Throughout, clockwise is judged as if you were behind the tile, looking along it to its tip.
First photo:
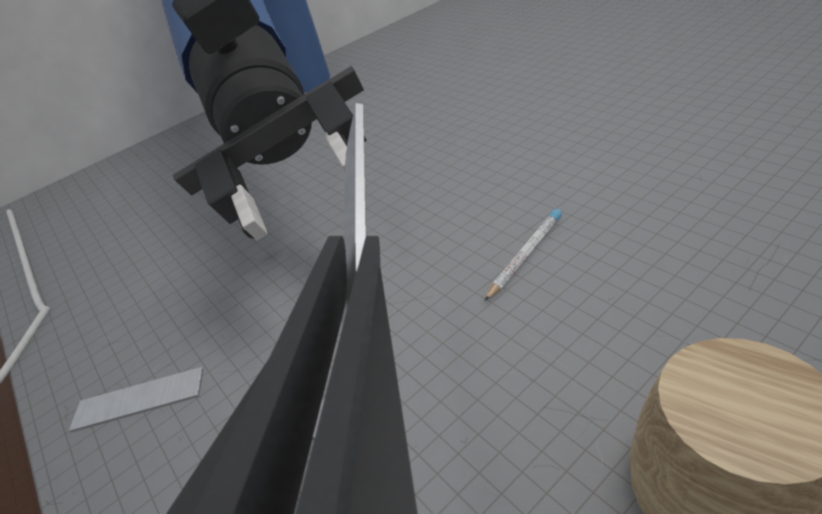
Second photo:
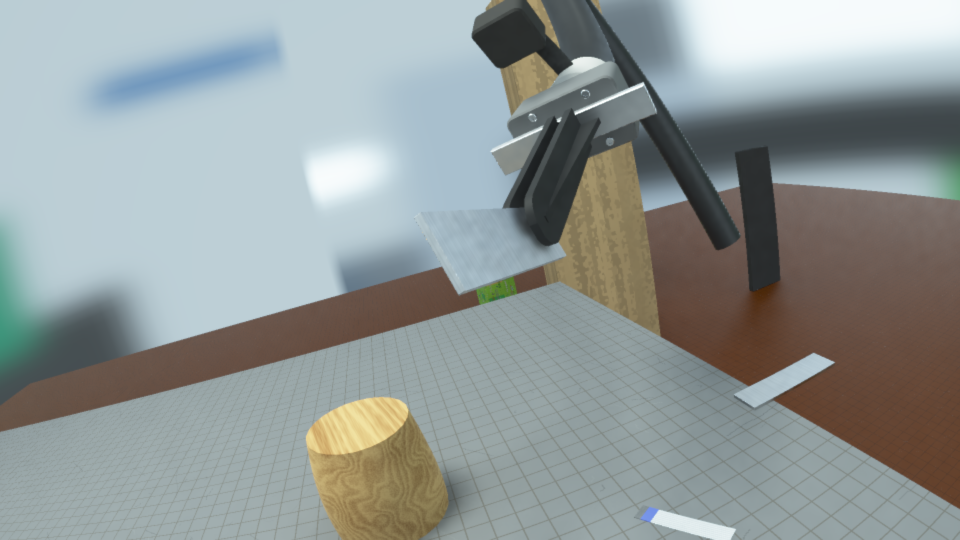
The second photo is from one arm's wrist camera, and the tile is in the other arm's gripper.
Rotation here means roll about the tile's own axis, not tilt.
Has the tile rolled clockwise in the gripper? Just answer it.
Yes

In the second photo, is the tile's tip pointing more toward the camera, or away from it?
Toward

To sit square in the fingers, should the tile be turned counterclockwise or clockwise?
Counterclockwise
